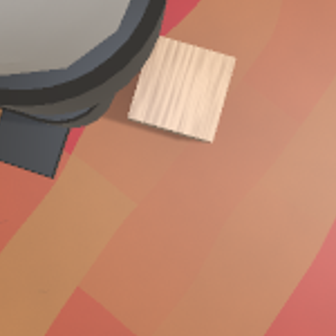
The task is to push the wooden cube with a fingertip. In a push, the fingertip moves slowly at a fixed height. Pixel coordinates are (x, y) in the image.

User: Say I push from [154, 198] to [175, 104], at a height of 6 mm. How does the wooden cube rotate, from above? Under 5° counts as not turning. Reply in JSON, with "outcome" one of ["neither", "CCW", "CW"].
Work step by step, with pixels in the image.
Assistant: In the image, it goes mostly up.
The center of mass is at [180, 90].
The push's line passes through the center of mass.
Pushing up, through the center of mass, slides it with almost no turn.
Answer: {"outcome": "neither"}
